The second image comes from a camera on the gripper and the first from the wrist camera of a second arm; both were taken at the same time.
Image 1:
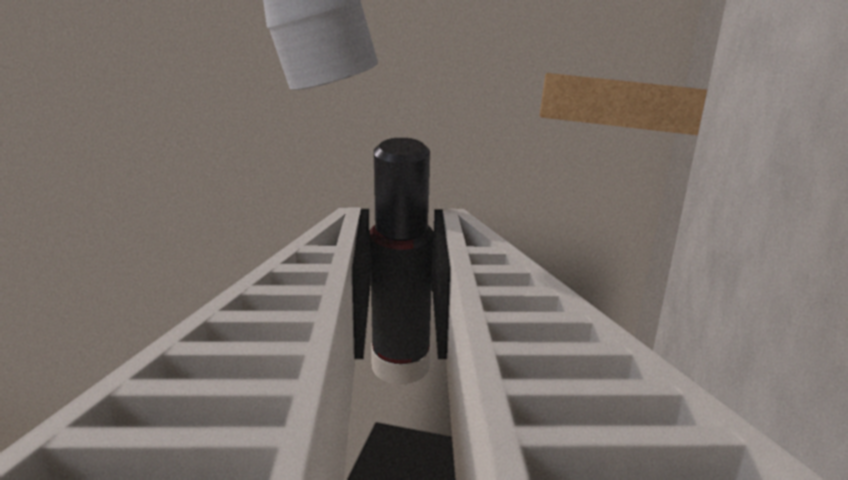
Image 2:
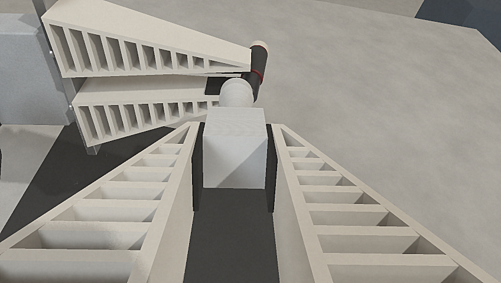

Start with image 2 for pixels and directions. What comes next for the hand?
Swing the held piece's tail end 5° to the left and 18° further from the camera, pivoting on its leading end. Shift the held piece 5.6 mm to the right and 10.2 mm further from the camera. Then slide it straight on.

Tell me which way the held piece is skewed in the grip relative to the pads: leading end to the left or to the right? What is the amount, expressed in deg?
0°
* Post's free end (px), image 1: (401, 146)
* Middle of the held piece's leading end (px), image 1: (334, 76)
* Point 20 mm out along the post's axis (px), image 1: (402, 32)
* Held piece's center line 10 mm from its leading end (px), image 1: (315, 14)
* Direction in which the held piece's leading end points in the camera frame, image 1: [0.26, 0.89, 0.37]
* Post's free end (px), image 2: (247, 97)
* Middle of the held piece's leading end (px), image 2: (236, 93)
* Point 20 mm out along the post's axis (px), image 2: (241, 120)
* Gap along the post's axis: 13.6 mm
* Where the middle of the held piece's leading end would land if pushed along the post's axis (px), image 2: (240, 78)
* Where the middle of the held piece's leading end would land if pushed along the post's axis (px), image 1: (338, 152)

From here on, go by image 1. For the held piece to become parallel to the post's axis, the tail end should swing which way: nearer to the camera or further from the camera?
Nearer

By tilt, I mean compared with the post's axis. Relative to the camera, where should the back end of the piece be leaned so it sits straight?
Toward the camera
